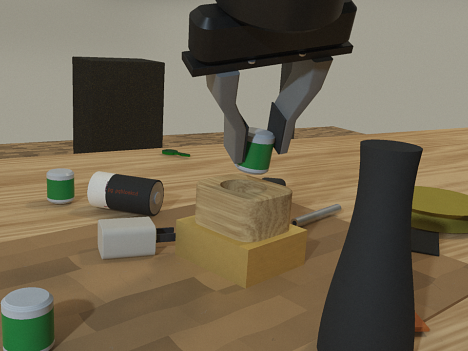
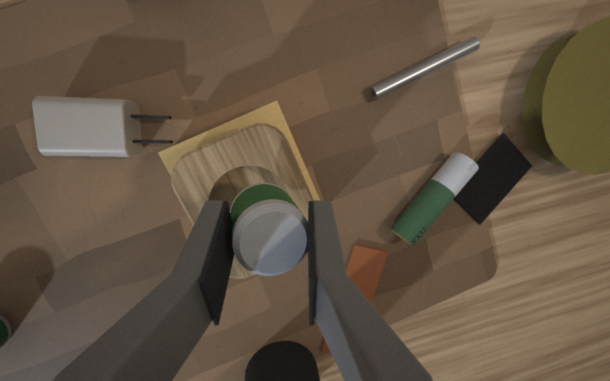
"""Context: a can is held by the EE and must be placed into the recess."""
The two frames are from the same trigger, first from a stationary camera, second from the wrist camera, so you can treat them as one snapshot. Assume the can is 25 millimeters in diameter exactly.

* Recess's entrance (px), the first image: (244, 185)
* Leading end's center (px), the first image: (251, 169)
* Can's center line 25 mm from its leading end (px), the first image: (257, 136)
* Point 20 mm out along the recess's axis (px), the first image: (245, 158)
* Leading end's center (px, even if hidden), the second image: (262, 211)
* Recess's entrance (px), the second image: (250, 205)
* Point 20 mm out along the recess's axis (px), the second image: (250, 218)
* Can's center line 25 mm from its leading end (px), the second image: (272, 238)
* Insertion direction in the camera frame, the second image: [-0.17, -0.19, 0.97]
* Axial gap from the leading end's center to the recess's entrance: 12 mm
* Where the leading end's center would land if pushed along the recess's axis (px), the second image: (261, 205)
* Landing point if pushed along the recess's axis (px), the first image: (249, 185)
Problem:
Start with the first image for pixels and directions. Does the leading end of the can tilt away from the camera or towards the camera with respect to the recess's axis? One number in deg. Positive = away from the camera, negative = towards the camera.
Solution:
3.1
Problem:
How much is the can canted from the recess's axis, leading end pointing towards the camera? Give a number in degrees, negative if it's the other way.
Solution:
-3.1
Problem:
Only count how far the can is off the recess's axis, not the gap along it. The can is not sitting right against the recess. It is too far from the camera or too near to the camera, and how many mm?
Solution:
Too far from the camera, by 2 mm.
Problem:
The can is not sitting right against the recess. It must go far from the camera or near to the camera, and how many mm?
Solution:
Near to the camera, by 2 mm.
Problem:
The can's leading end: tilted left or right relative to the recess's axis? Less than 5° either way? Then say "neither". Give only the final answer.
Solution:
Left
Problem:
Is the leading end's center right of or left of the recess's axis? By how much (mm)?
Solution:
Right, 4 mm
